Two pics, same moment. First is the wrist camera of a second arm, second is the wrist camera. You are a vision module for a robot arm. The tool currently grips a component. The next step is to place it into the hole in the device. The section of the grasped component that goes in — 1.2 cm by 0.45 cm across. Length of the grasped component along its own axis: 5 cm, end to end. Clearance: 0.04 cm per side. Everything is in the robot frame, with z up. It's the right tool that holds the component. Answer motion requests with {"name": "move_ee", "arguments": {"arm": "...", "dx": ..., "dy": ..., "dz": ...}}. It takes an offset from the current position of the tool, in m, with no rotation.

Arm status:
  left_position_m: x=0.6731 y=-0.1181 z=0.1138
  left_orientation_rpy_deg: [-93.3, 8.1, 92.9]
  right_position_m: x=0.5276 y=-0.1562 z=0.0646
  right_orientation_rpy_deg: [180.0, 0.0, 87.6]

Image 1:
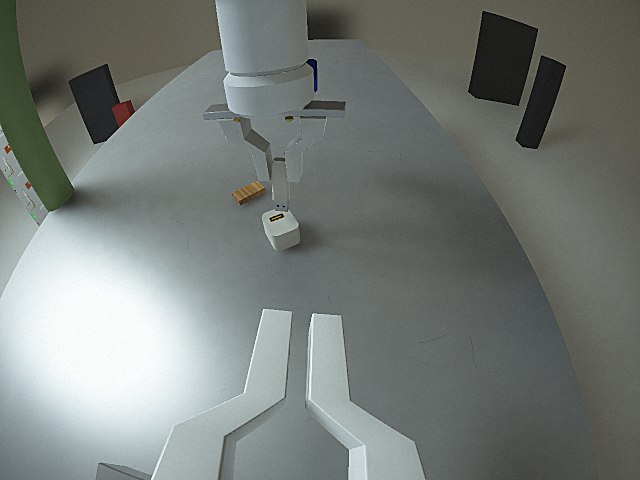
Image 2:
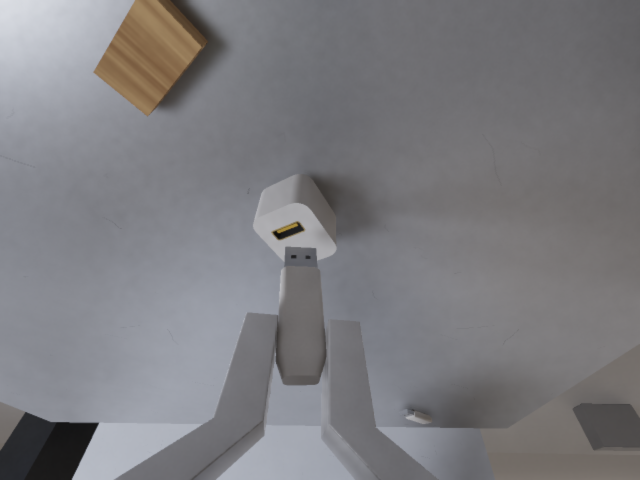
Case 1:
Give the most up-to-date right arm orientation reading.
[180.0, 0.0, 87.6]
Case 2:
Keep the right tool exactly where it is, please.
{"name": "move_ee", "arguments": {"arm": "right", "dx": 0.0000, "dy": 0.0000, "dz": 0.0000}}
